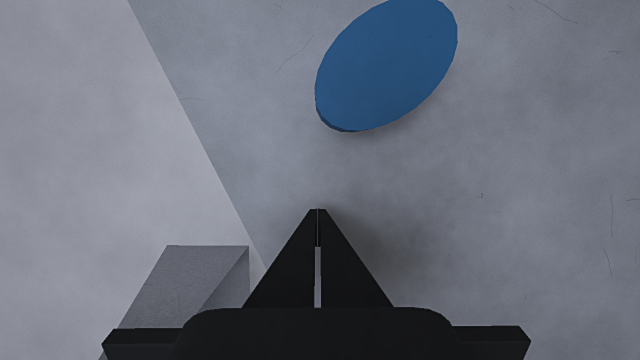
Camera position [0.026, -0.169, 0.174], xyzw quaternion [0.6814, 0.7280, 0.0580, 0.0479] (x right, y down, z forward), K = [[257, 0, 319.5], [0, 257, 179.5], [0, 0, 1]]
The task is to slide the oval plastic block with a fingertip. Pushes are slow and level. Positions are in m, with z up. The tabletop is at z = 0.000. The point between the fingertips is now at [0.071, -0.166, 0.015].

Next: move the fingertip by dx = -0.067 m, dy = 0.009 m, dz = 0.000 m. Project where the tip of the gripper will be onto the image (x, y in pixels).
[339, 104]

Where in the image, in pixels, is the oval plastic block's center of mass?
[378, 73]

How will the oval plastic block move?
It slides, and turns clockwise by about 10° (seen from above).
